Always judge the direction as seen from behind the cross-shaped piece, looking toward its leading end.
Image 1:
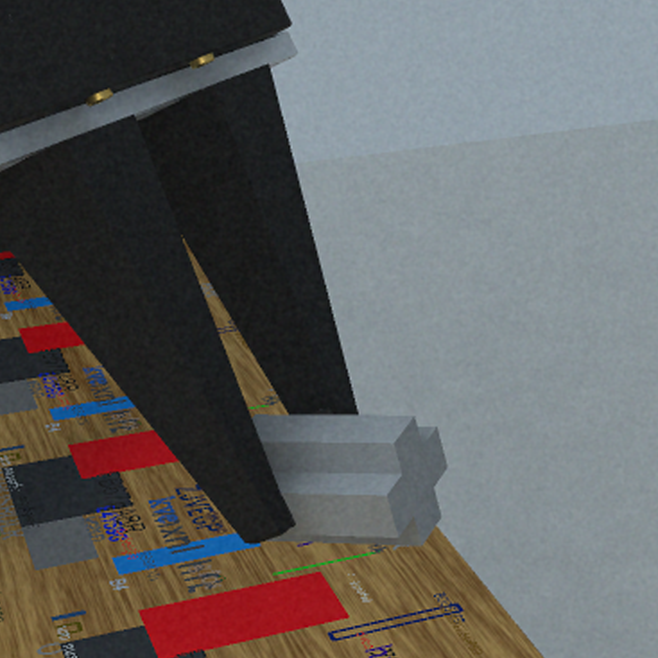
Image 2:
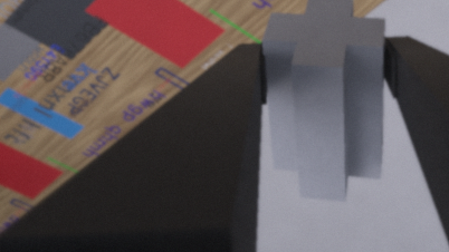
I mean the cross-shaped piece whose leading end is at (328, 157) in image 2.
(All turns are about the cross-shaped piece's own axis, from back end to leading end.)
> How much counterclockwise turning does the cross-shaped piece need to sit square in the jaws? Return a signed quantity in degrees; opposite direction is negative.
11
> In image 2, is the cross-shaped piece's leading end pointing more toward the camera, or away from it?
Away
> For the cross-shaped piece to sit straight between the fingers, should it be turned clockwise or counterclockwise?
Counterclockwise
